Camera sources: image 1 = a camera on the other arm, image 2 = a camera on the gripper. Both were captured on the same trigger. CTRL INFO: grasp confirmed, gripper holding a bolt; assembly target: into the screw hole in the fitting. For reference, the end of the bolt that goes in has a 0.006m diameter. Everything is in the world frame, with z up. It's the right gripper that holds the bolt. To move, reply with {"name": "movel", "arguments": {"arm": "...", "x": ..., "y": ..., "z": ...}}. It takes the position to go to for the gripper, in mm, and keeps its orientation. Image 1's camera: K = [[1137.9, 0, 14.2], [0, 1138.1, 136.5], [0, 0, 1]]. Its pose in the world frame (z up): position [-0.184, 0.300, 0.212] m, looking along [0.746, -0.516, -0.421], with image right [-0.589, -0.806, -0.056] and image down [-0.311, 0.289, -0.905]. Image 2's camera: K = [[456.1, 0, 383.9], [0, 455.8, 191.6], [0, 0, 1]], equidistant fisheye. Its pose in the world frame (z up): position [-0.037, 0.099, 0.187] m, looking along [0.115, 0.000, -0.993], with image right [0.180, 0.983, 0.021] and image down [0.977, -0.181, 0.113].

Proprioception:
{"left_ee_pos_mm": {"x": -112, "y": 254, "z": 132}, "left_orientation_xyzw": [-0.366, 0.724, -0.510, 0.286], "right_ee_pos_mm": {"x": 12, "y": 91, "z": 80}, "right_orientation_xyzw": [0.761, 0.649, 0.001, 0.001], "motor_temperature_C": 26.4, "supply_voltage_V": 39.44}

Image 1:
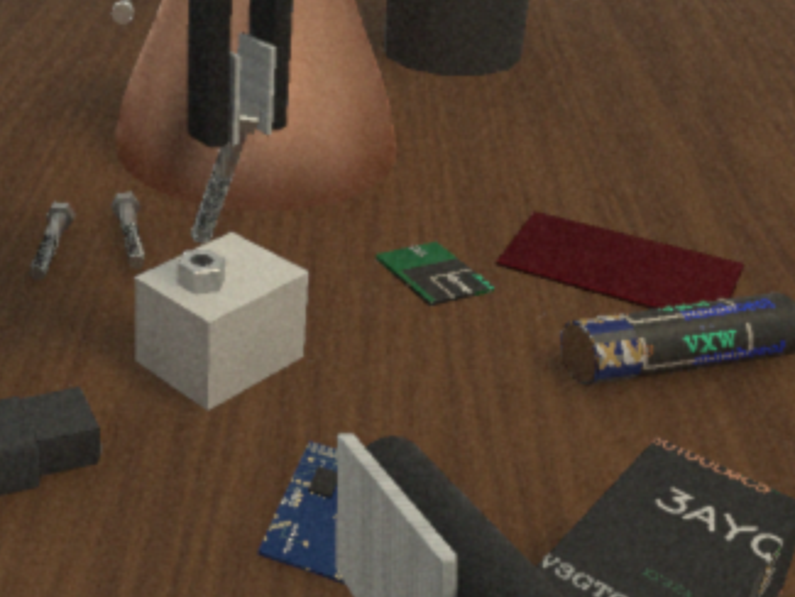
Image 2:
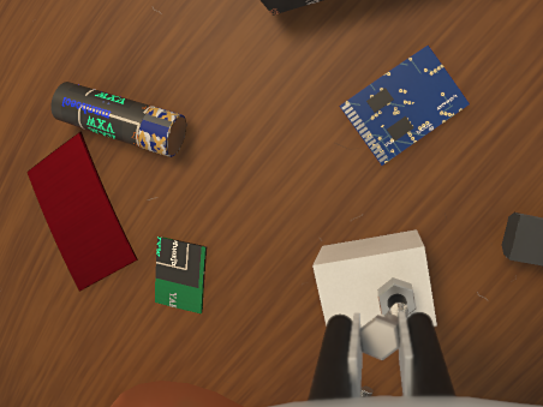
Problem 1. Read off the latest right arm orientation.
[0.761, 0.649, 0.001, 0.001]
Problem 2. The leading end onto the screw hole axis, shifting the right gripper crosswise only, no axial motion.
{"name": "movel", "arguments": {"arm": "right", "x": 12, "y": 90, "z": 80}}
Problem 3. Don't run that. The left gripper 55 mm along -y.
{"name": "movel", "arguments": {"arm": "left", "x": -112, "y": 199, "z": 132}}
